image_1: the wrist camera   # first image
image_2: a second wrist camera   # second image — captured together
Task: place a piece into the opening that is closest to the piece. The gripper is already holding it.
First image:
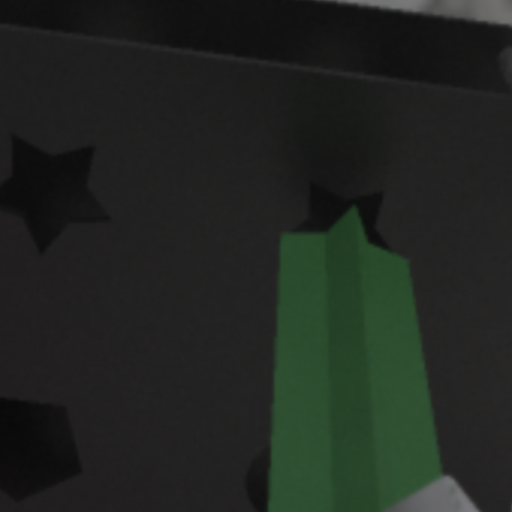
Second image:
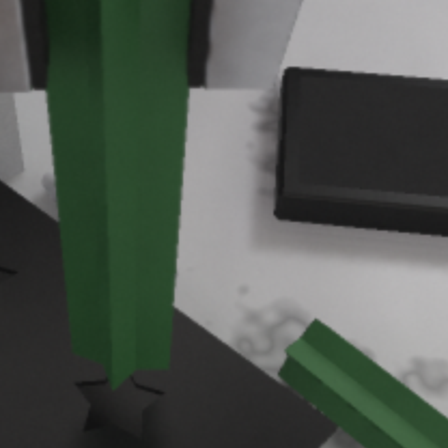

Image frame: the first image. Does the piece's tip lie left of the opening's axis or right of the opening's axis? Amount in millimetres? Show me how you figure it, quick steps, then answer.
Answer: Tip at (339, 263), opening at (340, 232)
Gap along the axis ≈ 13.2 mm
Pushed straight in, it lands at (337, 214)
Its miss has a component of 1.9 px left
Scale that way ≈ 6.99 px/mm
Offset = 1.9 / 6.99 = 0.3 mm
Final answer: 0.3 mm left

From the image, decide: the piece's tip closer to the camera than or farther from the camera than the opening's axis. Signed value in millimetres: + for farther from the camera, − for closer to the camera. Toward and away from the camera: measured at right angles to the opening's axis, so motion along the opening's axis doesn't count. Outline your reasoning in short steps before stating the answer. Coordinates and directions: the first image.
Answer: The first image: tip at (339, 263), opening at (340, 232)
The second image: tip at (123, 349), opening at (117, 400)
Let g be the gap along the axis, d the offset away from the first image's camera, and s the offset to the right in the first image
s ≈ -0.3 mm
In the first image it looks 4.0 mm out along the axis: 0.49 g + 0.87 d = 4.0
In the second image it looks 8.8 mm out along the axis: 0.5 g - 0.72 d - 0.48 s = 8.8
Solving: g = 13.2 mm, d = -2.8 mm
Final answer: -2.8

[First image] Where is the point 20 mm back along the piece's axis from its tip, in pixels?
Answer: (344, 356)

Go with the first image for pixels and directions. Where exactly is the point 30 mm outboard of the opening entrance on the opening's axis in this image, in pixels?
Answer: (346, 360)

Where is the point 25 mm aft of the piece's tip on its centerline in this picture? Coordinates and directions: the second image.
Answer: (122, 256)

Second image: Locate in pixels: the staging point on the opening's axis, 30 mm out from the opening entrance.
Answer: (114, 302)

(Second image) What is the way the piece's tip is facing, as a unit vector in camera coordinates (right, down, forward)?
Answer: [0.01, 0.58, 0.81]

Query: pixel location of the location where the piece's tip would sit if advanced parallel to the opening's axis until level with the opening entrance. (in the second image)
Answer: (124, 388)

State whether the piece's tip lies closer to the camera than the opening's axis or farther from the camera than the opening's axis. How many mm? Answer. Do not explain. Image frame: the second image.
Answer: 2.5 mm farther

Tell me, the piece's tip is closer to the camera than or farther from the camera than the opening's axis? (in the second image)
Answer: farther
